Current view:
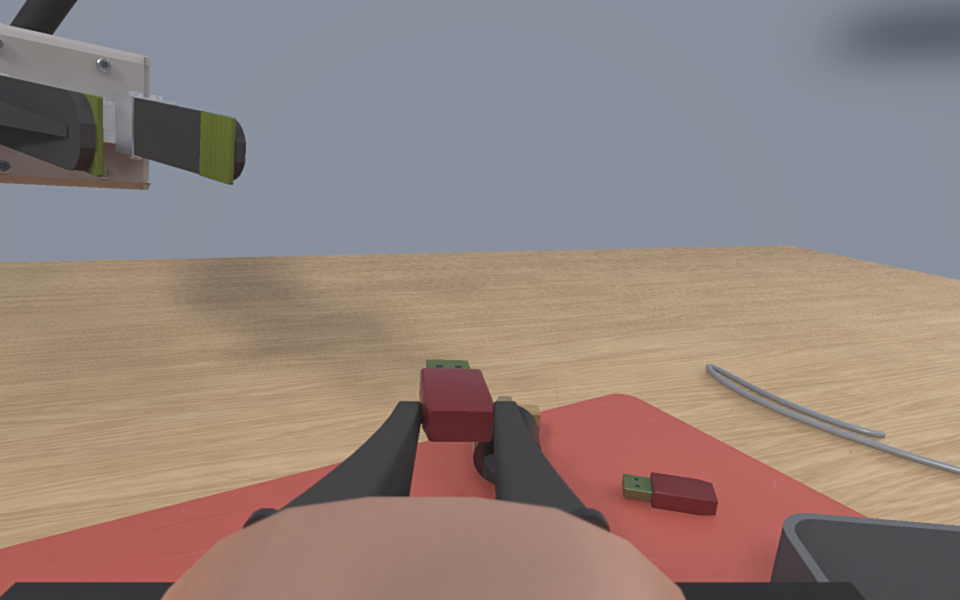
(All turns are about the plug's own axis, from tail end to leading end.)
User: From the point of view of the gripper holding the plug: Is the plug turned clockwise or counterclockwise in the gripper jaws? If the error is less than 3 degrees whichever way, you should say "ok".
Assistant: Clockwise
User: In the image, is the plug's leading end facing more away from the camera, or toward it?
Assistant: Away
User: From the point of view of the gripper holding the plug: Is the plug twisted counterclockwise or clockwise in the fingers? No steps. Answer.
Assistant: Clockwise
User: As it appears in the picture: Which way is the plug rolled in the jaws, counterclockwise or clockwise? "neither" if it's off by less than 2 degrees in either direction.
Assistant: Clockwise
